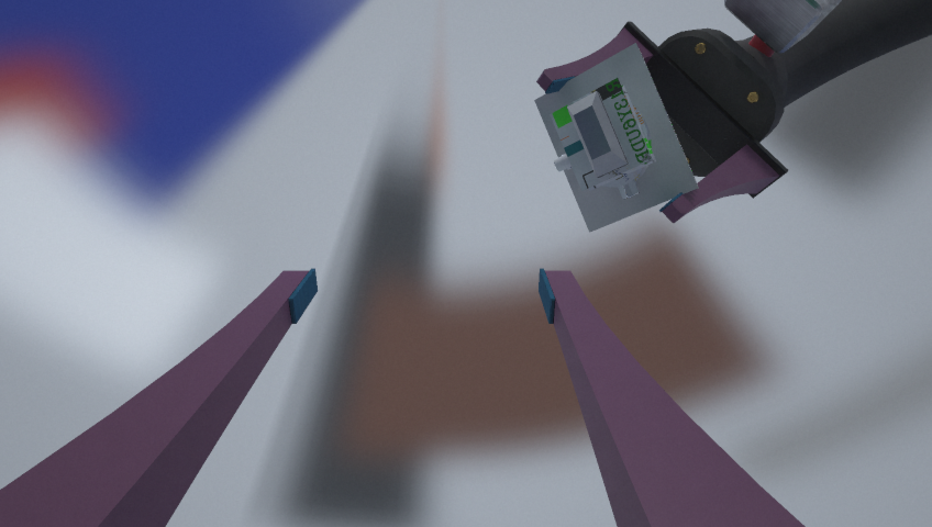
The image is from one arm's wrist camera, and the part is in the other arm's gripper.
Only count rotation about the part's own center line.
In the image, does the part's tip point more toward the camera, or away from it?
Toward

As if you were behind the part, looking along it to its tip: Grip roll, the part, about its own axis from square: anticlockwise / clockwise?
Anticlockwise

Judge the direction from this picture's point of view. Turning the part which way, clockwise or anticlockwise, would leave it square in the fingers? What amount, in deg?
20° anticlockwise
